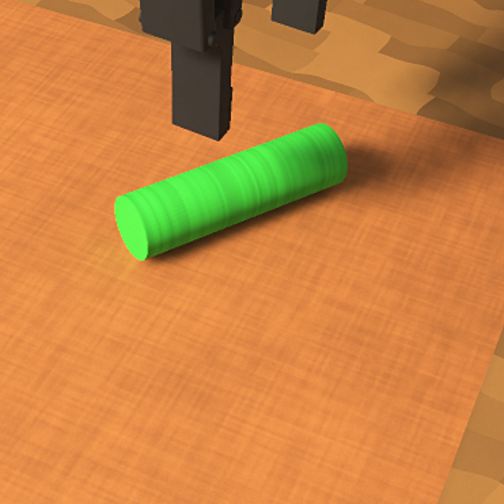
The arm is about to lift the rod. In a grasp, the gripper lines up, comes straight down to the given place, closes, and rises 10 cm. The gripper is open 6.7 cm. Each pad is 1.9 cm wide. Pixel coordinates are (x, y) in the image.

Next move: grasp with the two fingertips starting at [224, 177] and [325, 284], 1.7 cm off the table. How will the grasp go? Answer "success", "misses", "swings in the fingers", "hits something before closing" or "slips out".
hits something before closing
